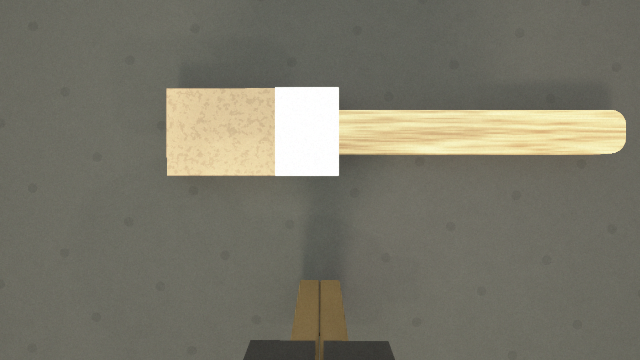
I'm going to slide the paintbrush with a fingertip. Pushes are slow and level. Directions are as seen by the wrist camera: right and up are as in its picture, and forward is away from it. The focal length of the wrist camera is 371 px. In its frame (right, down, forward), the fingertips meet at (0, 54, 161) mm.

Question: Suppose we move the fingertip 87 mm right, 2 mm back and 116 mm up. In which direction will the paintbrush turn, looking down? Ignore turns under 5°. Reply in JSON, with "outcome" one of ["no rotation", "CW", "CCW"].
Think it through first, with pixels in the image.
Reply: The push goes from (319, 305) to (523, 35).
In the image, it goes mostly up.
The center of mass is at (357, 133).
The push's line passes right of the center of mass.
Pushing up, right of the center of mass, turns it counterclockwise.
Answer: {"outcome": "CCW"}

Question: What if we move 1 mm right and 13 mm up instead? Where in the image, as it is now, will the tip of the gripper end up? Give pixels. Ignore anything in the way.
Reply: (323, 274)

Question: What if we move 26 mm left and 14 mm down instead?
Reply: (260, 336)
